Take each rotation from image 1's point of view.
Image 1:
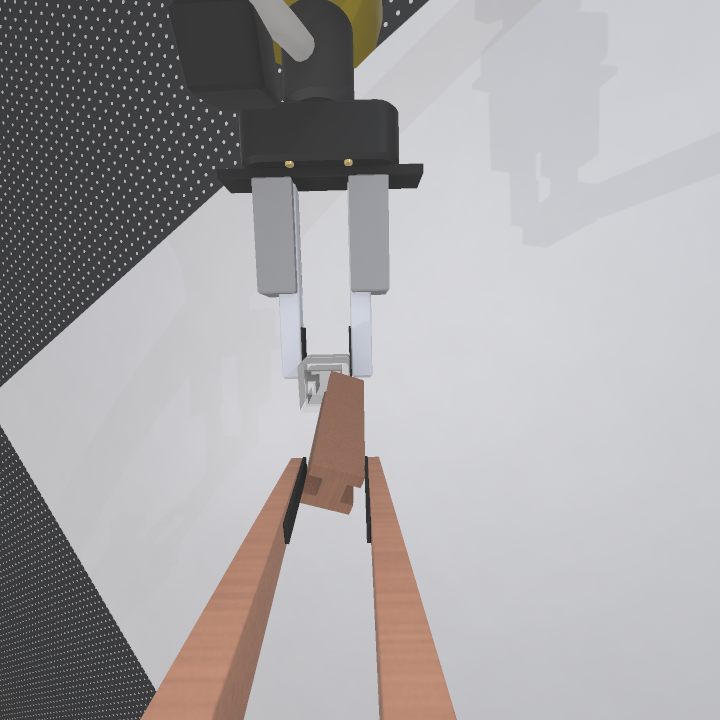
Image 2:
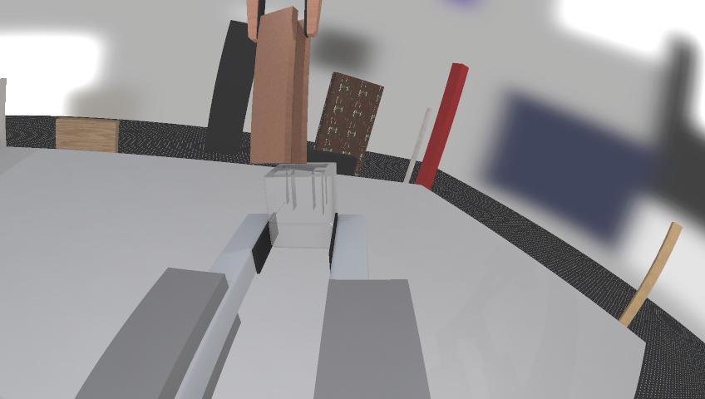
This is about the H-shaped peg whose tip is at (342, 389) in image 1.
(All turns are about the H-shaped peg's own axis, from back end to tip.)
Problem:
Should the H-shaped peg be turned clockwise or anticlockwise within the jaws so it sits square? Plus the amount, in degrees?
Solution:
19° anticlockwise
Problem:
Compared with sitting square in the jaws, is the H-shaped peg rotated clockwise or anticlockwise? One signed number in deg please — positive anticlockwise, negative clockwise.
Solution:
-19
